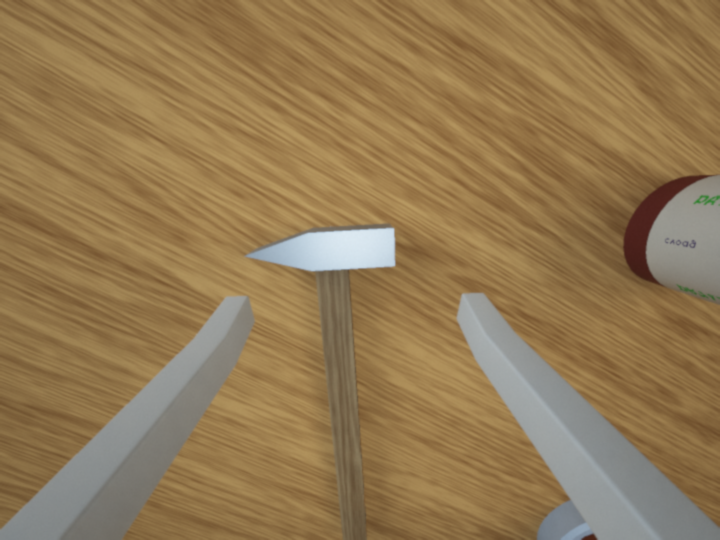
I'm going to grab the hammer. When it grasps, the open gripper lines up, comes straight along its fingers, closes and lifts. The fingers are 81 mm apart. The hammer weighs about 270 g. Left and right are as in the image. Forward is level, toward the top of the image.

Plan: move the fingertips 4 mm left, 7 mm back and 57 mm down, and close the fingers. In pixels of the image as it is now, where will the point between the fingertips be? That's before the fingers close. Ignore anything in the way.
(349, 280)

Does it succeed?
Yes.

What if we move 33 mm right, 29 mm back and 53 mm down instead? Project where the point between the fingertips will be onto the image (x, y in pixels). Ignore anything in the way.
(410, 315)

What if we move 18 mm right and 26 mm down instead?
(392, 285)

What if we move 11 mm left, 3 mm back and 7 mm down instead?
(329, 307)
